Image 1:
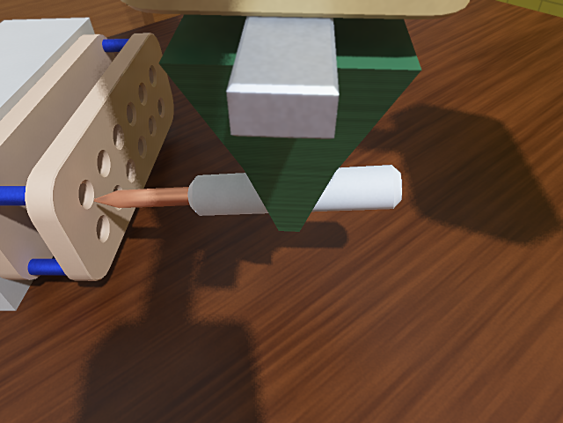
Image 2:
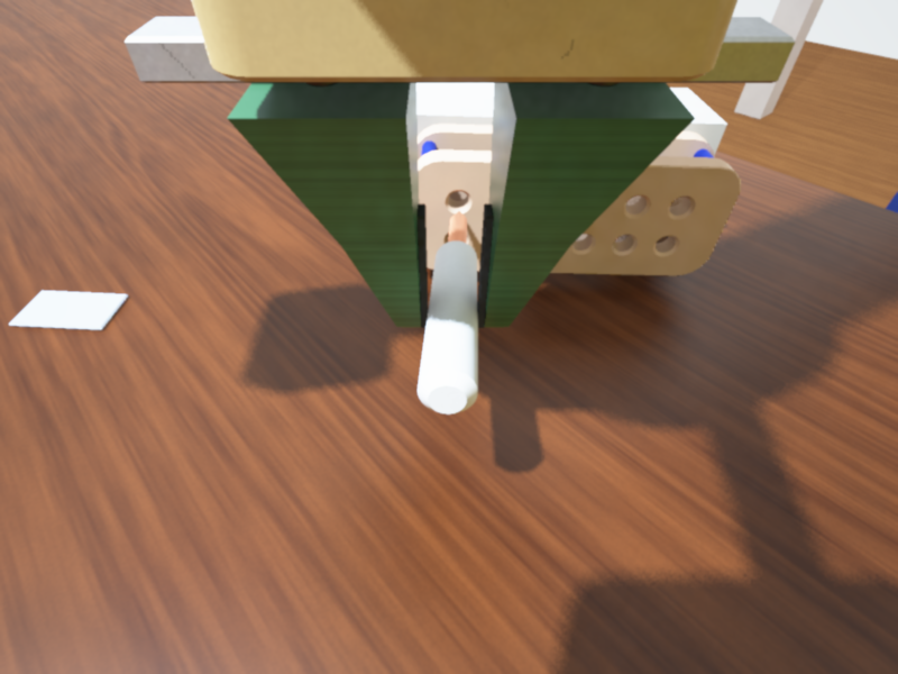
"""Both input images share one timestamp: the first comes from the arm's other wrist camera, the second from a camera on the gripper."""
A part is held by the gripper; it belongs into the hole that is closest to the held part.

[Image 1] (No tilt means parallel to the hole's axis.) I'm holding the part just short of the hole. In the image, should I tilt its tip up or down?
Up

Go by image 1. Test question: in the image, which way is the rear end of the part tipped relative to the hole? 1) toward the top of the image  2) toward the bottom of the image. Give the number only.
1

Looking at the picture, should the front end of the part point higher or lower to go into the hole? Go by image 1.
higher

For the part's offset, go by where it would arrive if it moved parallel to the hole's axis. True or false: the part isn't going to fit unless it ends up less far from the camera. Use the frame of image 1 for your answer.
True

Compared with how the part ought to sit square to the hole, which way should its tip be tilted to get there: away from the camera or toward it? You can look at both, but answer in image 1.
Toward it

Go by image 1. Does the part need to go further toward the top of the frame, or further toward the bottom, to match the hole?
Further toward the top

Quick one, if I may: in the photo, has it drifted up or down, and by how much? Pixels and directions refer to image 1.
Down, 1.7 mm
